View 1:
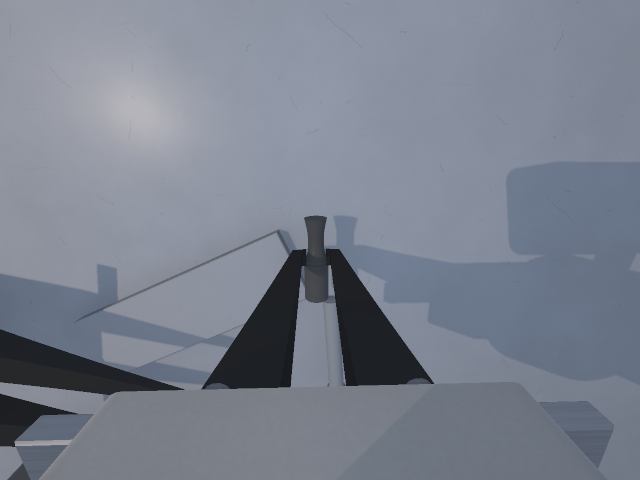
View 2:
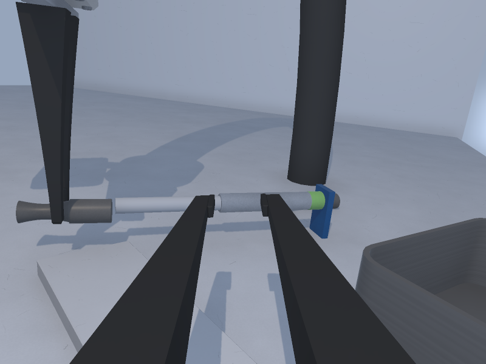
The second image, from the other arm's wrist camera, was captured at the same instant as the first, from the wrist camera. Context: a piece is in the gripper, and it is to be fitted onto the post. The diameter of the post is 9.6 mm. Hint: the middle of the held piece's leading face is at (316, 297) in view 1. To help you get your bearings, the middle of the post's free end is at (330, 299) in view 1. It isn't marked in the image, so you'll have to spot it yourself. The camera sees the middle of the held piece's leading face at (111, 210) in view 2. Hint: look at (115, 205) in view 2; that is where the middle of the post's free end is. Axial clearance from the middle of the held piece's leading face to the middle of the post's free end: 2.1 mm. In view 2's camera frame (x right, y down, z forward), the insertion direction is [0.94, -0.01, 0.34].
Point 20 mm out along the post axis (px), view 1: (328, 268)
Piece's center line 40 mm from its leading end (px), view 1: (315, 231)
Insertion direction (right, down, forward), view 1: [0.07, 0.95, 0.29]
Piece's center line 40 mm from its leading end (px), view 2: (34, 211)
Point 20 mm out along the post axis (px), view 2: (79, 206)
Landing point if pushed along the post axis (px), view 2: (115, 210)
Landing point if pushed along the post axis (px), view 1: (317, 300)

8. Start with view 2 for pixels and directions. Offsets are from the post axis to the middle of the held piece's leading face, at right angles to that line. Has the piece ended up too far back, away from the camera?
No

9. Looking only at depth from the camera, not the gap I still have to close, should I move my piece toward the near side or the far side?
Toward the far side.

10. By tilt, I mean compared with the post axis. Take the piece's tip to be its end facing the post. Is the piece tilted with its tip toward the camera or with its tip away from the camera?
It's tilted 3° with its tip toward the camera.

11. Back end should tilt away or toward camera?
toward

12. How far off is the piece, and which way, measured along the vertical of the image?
2.9 mm toward the bottom

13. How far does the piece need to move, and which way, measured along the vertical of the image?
2.9 mm toward the top

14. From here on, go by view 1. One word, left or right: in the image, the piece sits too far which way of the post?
left

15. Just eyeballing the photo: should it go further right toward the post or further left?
It should go further right.
